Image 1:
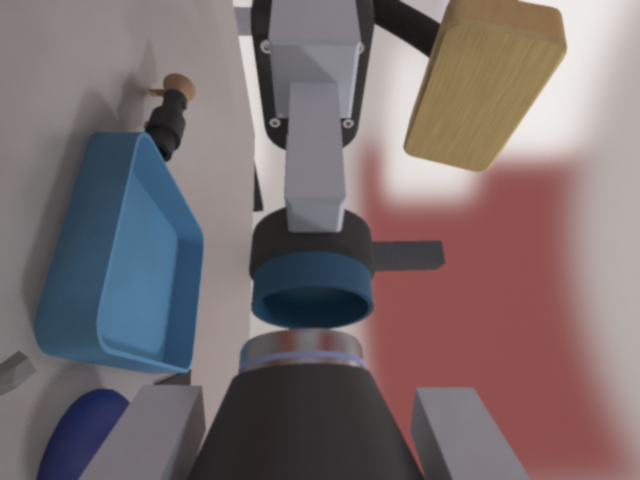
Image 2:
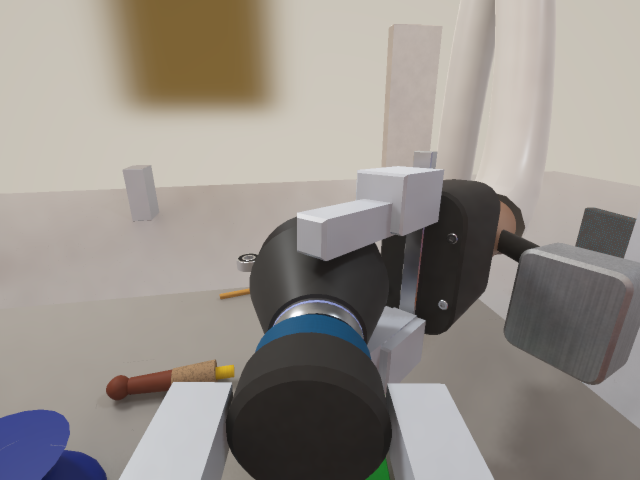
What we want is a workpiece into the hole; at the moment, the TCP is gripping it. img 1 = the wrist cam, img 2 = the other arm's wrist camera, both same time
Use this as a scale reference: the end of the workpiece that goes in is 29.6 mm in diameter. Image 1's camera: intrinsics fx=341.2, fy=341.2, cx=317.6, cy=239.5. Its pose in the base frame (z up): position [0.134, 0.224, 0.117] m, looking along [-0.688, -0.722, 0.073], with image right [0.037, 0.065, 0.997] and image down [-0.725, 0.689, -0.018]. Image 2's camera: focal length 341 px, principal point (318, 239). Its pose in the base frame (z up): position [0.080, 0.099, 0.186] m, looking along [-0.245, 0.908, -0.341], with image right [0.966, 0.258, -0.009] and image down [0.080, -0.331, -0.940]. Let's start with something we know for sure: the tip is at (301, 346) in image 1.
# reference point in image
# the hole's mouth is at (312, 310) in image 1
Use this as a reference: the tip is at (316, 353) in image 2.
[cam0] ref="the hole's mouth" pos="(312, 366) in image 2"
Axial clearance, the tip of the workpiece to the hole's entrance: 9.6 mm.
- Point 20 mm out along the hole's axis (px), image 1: (313, 392)
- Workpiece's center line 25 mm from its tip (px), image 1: (304, 468)
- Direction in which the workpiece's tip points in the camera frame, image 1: [-0.05, -0.84, 0.54]
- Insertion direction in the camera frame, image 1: [-0.02, -0.84, 0.54]
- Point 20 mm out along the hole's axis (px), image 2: (315, 326)
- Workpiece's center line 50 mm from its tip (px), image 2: (319, 279)
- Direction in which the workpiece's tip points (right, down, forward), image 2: [-0.02, 0.34, -0.94]
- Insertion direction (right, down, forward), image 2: [-0.03, 0.30, -0.95]
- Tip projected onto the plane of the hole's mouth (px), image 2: (315, 375)
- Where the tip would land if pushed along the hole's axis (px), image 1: (301, 309)

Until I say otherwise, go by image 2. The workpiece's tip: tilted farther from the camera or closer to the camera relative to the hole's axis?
Farther

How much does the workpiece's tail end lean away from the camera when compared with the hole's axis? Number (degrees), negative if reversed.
-2

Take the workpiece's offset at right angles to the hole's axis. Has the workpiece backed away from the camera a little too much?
Yes

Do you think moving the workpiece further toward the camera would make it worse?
No

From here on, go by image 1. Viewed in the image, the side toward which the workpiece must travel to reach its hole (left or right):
Right

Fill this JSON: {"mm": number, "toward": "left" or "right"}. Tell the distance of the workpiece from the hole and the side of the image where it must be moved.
{"mm": 3, "toward": "right"}
